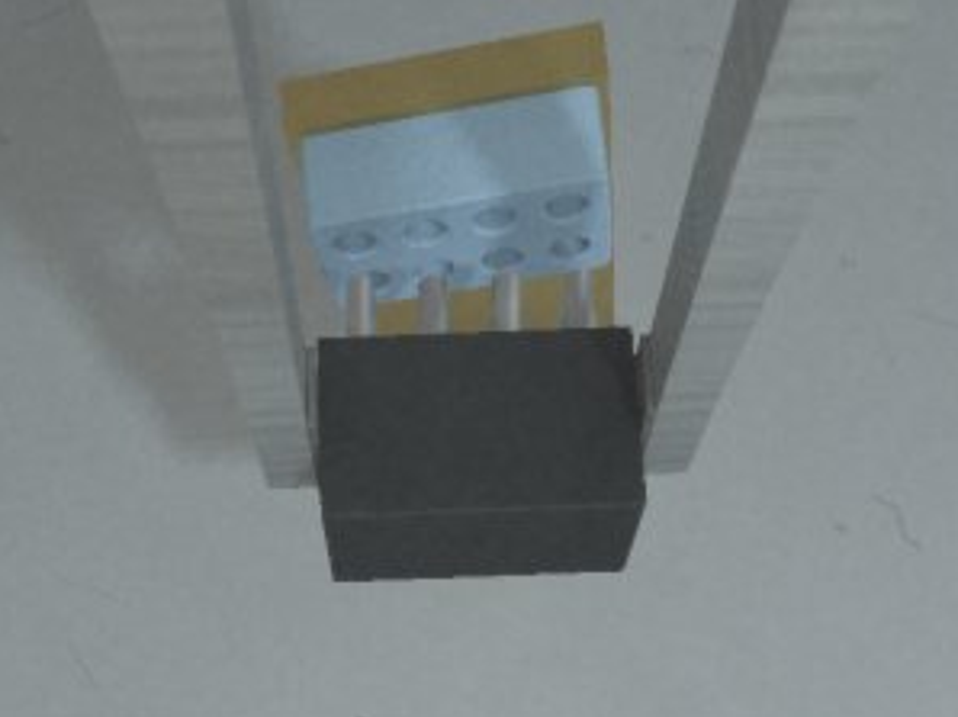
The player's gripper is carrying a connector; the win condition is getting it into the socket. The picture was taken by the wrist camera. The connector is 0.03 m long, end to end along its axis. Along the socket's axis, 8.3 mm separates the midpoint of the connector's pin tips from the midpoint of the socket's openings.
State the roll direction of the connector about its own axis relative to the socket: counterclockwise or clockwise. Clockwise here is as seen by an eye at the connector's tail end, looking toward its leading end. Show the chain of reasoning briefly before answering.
Across its leading end, its midline runs from (351, 308) to (585, 299)
Matched to the socket, that would run from (353, 318) to (586, 289)
So it's rolled about 8° clockwise
So: Clockwise

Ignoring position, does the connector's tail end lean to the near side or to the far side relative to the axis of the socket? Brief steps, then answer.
If it were straight, the connector would be seen about 59° from end-on
It's seen about 56° from end-on
Its tail end leans 59 - 56 = 3° to the near side, so its leading end points to the far side
So: Near side

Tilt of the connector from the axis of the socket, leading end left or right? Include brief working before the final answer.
Leading end at (468, 304)
20 mm back along its center line: (477, 465)
If it were straight, that would be at (485, 469)
The difference has a component of 7.9 px left
At about 9.16 px/mm, that's 7.9 / 9.16 = 0.9 mm
Its tail end leans asin(0.9 / 20) = 3° that way, so its leading end points right
So: Right

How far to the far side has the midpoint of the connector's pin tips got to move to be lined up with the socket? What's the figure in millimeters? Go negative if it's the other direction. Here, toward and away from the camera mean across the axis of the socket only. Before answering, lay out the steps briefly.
Leading end at (468, 304), socket at (464, 248)
Gap along the axis ≈ 8.3 mm
Pushed straight in, it lands at (461, 238)
Its miss has a component of 10.3 px to the near side
Scale that way ≈ 5.12 px/mm
Offset = 10.3 / 5.12 = 2.0 mm
So: 2.0

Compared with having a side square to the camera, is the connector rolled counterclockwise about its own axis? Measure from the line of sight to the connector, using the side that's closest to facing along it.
No
